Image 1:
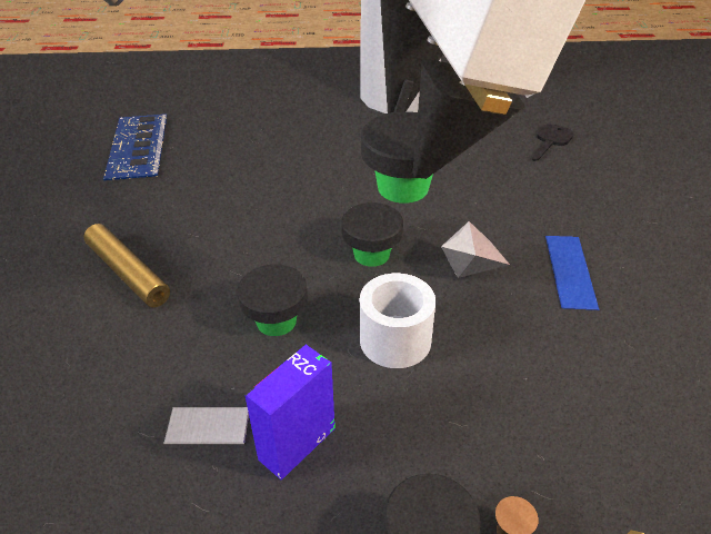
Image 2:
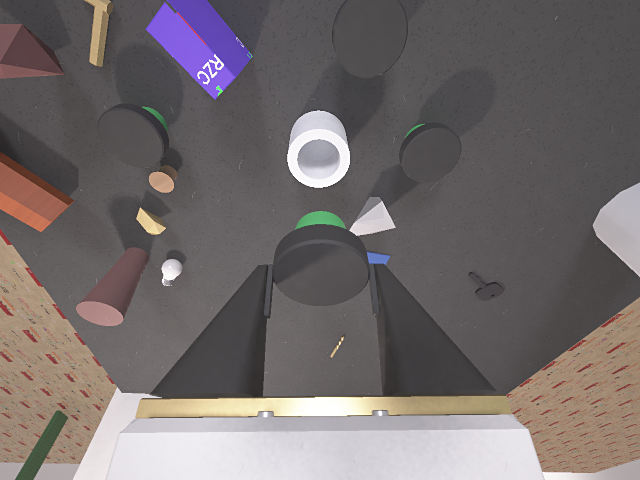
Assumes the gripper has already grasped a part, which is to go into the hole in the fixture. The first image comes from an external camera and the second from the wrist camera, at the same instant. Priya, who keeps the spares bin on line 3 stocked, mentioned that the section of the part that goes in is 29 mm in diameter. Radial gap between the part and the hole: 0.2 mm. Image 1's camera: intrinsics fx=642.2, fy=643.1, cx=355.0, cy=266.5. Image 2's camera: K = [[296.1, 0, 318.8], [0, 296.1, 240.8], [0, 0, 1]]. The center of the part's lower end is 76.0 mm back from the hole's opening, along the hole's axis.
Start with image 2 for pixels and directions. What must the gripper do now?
It's lined up and straight, so push it straight in.
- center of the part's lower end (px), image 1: (403,187)
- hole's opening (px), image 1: (397,299)
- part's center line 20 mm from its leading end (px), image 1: (405,152)
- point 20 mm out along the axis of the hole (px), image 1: (398,272)
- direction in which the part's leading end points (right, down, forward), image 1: [0.01, 0.73, 0.68]
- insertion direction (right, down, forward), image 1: [0.01, 0.74, 0.67]
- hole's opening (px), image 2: (318,160)
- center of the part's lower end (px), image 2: (320,231)
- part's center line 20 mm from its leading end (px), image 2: (320,260)
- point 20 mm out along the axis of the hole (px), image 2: (319,174)
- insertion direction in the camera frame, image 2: [-0.01, -0.66, 0.75]
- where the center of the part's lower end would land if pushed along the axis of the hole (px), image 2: (318,160)
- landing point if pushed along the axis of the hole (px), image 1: (397,299)
